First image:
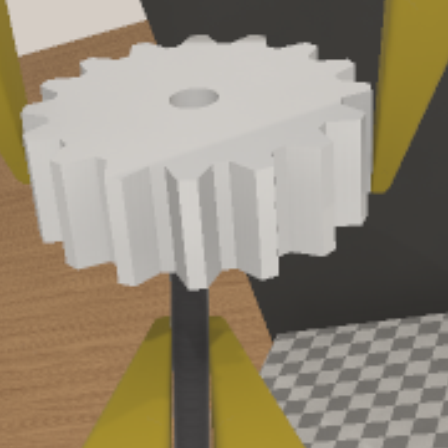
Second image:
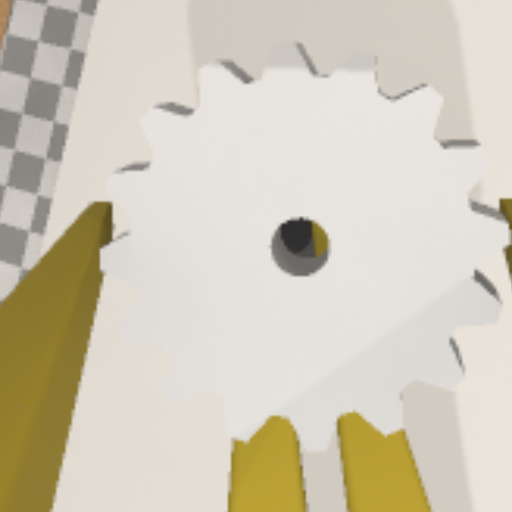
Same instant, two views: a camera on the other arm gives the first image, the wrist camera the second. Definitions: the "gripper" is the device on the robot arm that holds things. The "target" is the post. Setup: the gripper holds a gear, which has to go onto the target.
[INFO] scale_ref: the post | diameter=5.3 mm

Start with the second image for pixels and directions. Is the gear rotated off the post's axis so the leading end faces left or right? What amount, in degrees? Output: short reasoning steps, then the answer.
Leading end at [307, 231]
10 mm back along its center line: [302, 242]
If it were straight, that would be at [307, 233]
The difference has a component of 5.3 px left
At about 9.12 px/mm, that's 5.3 / 9.12 = 0.6 mm
Its back end leans asin(0.6 / 10) = 3° that way, so its leading end points right
Final answer: right, 3°

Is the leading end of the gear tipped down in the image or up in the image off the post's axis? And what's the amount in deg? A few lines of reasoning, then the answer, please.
Leading end at [307, 231]
10 mm back along its center line: [302, 242]
If it were straight, that would be at [307, 233]
The difference has a component of 8.5 px down in the image
At about 9.08 px/mm, that's 8.5 / 9.08 = 0.9 mm
Its back end leans asin(0.9 / 10) = 5° that way, so its leading end points up in the image
Final answer: up, 5°

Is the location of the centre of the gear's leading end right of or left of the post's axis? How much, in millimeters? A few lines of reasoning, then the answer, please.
Leading end at [307, 231], post at [290, 231]
Gap along the axis ≈ 2.6 mm
Pushed straight on, it lands at [307, 230]
Its miss has a component of 17.1 px right
Scale that way ≈ 8.43 px/mm
Offset = 17.1 / 8.43 = 2.0 mm
Final answer: right, 2.0 mm

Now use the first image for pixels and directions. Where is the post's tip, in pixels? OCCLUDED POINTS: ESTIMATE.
[187, 215]

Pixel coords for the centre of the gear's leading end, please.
[202, 197]

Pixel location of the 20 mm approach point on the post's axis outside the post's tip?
[185, 70]

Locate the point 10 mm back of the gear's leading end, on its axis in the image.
[196, 129]

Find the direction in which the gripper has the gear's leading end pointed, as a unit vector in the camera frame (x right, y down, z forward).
[0.09, 0.85, 0.52]

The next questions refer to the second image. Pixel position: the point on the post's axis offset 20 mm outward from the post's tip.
[288, 236]

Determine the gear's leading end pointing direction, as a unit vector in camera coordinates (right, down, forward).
[0.12, -0.02, 0.99]

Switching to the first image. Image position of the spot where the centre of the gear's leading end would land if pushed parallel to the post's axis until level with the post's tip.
[203, 215]
